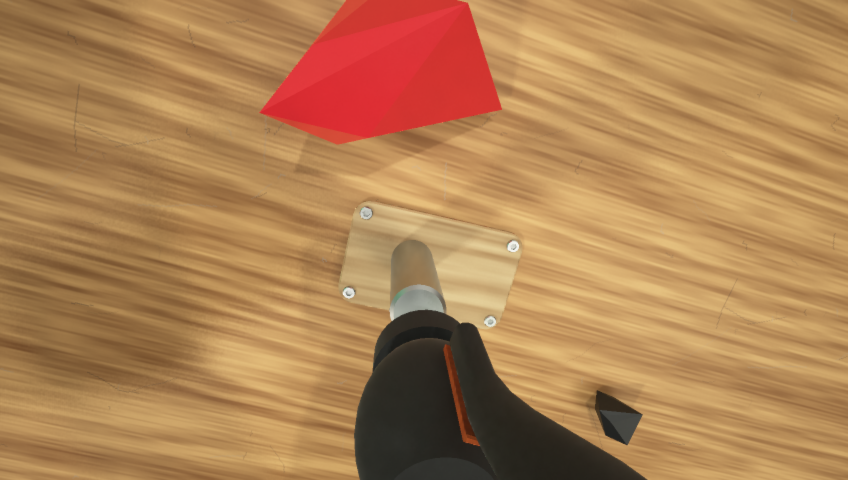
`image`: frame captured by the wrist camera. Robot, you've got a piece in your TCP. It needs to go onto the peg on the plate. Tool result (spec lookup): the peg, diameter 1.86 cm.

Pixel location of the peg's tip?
[418, 312]

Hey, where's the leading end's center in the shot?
[423, 354]

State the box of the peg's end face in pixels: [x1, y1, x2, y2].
[393, 289, 443, 335]

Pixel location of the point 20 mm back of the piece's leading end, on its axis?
[429, 400]

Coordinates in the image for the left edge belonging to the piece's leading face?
[374, 361]

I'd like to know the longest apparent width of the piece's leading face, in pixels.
99

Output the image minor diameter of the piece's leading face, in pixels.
88

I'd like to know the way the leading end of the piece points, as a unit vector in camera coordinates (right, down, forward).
[-0.06, -0.26, 0.96]

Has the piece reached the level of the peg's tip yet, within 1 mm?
no

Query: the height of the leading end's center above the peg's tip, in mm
27.1

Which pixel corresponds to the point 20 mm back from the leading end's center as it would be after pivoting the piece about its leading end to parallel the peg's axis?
[429, 400]

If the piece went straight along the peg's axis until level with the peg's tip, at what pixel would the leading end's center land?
[418, 312]

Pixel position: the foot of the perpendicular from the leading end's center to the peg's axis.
[423, 355]
